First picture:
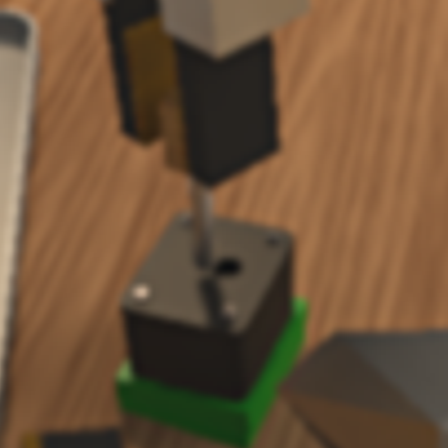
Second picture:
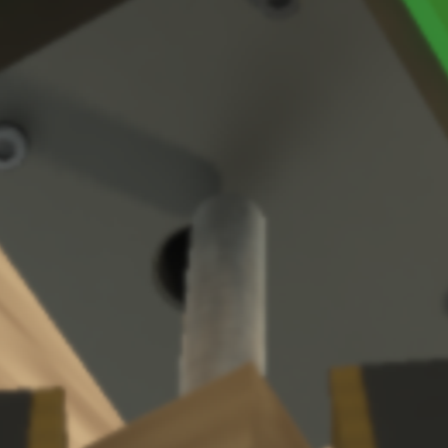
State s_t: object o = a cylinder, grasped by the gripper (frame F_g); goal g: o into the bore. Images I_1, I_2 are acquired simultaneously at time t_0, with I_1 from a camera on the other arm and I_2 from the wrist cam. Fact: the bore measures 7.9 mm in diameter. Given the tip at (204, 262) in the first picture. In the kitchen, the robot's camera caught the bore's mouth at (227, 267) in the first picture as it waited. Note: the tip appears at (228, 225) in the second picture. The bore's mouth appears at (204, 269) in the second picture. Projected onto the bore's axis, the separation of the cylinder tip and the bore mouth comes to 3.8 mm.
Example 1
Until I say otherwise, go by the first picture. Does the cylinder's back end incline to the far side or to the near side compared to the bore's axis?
Near side
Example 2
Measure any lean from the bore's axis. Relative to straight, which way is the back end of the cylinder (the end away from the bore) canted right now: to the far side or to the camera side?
Camera side
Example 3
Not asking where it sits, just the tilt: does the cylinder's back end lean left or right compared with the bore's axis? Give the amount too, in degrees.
Right, 1°
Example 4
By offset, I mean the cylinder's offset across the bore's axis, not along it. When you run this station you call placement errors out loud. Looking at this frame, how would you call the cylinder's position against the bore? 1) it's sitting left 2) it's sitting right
1
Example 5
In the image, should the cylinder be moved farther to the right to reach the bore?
Yes
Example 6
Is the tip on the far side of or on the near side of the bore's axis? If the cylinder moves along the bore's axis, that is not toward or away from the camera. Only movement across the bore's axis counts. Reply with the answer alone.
Near side
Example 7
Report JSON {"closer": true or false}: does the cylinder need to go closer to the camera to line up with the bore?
{"closer": false}
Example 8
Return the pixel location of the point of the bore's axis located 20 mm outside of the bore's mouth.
(223, 210)
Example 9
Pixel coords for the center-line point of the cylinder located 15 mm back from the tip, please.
(202, 221)
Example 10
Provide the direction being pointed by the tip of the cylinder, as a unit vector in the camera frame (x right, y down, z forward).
[0.12, 0.79, 0.60]
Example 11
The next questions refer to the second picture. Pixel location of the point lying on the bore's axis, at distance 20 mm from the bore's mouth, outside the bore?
(205, 398)
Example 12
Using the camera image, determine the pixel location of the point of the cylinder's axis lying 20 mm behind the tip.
(222, 353)
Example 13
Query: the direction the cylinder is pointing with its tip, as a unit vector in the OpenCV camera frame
[-0.02, -0.32, 0.95]
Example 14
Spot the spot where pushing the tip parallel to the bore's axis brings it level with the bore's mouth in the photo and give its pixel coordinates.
(227, 204)
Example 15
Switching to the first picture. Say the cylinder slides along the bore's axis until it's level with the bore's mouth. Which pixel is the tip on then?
(205, 273)
